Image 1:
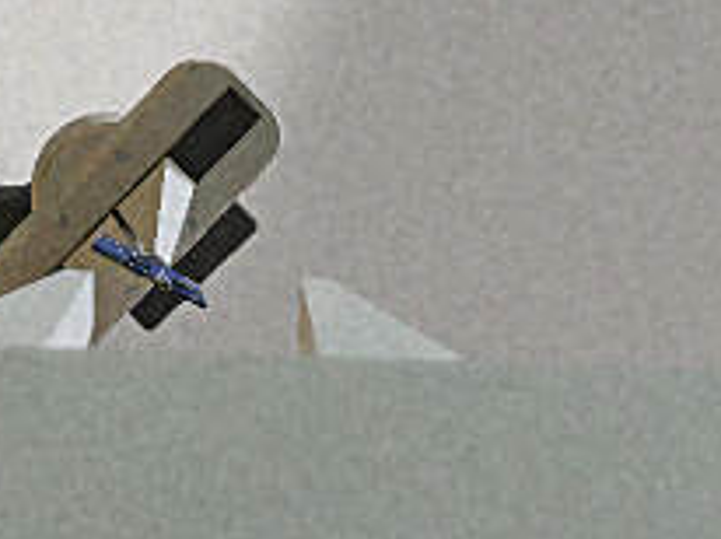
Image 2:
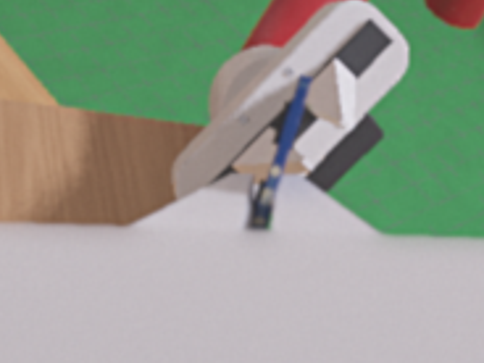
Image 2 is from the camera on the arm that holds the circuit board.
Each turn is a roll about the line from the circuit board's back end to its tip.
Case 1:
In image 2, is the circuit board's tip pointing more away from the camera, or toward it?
away

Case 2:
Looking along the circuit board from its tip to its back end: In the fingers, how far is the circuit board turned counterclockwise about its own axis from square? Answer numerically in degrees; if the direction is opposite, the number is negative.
+16

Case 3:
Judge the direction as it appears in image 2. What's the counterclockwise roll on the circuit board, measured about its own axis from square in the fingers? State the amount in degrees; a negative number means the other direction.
-16

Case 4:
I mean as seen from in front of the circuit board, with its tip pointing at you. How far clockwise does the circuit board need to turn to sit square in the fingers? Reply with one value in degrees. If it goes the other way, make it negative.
+16
